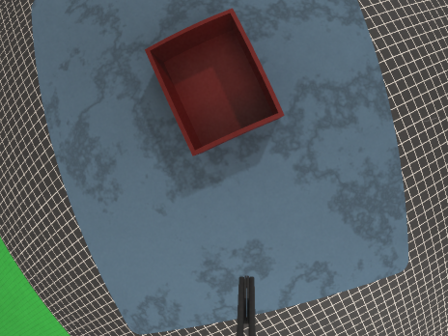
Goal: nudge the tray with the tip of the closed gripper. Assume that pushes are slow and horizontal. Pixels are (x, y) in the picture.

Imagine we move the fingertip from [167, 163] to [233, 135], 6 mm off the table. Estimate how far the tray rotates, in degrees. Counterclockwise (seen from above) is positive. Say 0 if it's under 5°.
28

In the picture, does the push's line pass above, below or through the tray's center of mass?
Below it

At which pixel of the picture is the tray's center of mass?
[215, 84]

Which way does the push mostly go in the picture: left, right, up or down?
right
